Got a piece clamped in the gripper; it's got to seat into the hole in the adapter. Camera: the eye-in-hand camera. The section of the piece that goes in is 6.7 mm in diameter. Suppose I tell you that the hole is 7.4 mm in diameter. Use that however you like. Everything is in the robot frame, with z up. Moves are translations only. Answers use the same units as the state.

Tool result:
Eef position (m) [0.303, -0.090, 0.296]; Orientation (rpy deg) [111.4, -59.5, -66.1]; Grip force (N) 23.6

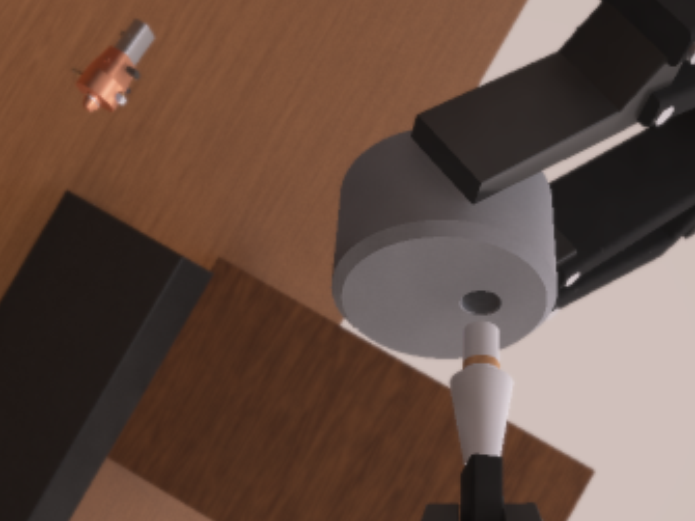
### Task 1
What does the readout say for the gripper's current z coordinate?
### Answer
0.296 m
